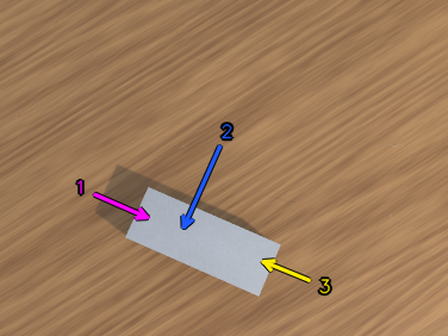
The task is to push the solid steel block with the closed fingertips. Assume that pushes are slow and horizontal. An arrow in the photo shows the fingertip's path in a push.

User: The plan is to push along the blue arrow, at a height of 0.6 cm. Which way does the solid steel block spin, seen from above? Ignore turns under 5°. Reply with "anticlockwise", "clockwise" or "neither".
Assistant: anticlockwise

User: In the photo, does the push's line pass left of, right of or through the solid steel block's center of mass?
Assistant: Left of it

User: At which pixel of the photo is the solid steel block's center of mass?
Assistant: (203, 242)

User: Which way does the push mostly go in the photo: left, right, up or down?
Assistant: down

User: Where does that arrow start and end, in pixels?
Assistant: From (219, 146) to (183, 227)
